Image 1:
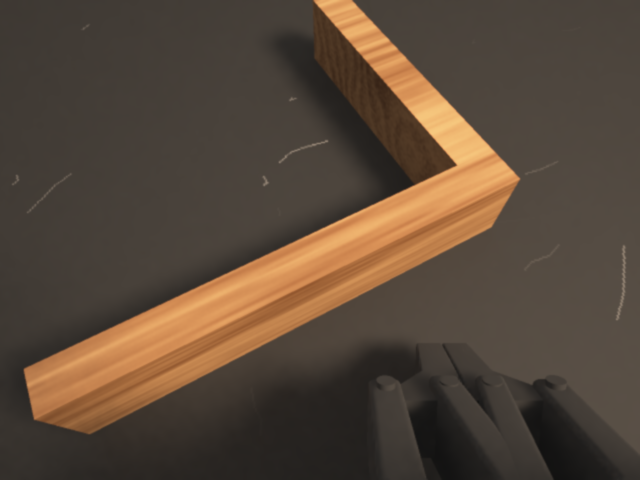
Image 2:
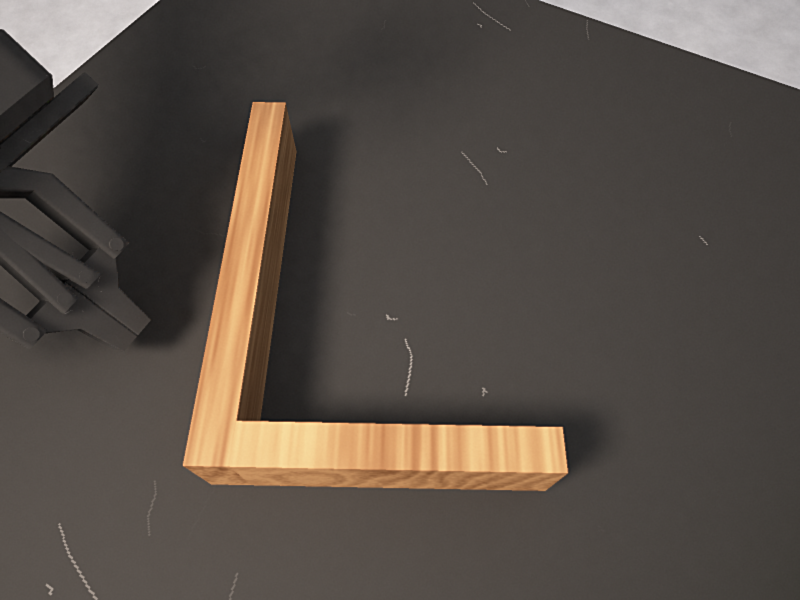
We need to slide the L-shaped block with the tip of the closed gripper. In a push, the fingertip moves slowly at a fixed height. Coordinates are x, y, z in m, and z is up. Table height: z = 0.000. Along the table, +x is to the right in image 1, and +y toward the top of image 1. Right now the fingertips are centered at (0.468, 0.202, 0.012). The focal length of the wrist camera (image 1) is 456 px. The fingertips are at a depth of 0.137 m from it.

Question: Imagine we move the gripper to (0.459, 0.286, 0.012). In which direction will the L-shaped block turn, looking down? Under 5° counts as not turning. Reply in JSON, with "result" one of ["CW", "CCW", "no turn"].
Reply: {"result": "CCW"}

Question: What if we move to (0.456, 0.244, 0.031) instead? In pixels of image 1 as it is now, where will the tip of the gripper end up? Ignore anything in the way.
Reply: (398, 214)

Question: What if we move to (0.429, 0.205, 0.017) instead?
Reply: (311, 354)
